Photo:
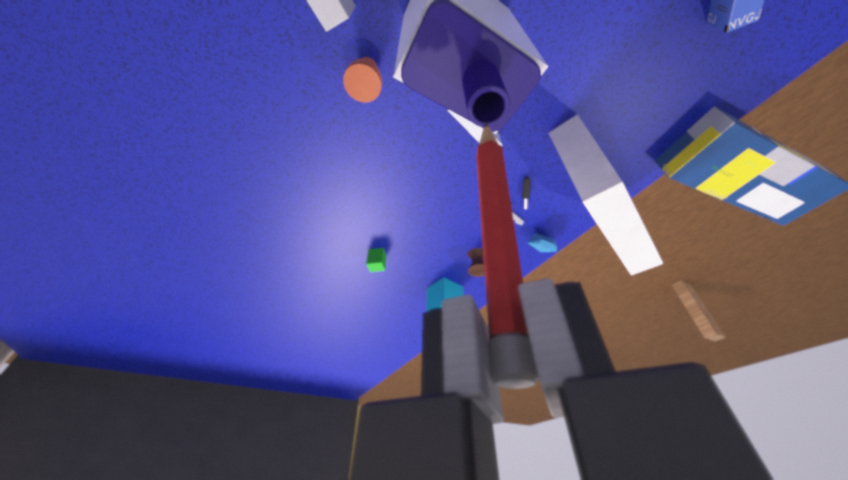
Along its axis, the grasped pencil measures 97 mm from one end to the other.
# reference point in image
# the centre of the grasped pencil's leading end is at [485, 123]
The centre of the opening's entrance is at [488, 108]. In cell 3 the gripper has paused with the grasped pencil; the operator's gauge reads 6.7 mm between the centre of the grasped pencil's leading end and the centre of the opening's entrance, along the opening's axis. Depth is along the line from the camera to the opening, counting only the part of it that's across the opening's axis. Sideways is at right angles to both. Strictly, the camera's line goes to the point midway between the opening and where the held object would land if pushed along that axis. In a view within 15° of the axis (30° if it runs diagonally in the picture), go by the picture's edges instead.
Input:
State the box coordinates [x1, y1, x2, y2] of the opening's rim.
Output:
[472, 92, 504, 123]
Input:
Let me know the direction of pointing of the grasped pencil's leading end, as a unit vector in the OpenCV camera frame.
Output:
[0.04, -0.80, 0.60]
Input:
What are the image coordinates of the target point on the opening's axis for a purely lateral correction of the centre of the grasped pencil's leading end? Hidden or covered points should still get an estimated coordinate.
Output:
[490, 116]
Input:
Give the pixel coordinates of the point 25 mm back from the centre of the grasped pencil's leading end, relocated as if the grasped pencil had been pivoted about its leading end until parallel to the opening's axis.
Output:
[494, 159]
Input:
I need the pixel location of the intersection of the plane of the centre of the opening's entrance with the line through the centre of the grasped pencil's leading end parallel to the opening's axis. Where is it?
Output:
[483, 115]
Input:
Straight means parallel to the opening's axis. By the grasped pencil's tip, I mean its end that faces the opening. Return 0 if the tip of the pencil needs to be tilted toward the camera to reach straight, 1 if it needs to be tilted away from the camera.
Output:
1
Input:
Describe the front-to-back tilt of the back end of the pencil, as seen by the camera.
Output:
Leaning away from the camera
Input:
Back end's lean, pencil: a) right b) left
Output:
b
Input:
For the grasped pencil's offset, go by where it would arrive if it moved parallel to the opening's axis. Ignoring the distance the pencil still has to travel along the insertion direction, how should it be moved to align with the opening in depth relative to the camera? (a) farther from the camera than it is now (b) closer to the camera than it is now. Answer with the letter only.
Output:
b
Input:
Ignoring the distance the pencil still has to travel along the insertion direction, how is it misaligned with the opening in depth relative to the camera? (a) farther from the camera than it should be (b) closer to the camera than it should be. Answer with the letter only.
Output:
a
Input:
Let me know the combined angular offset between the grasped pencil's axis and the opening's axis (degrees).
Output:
5.3
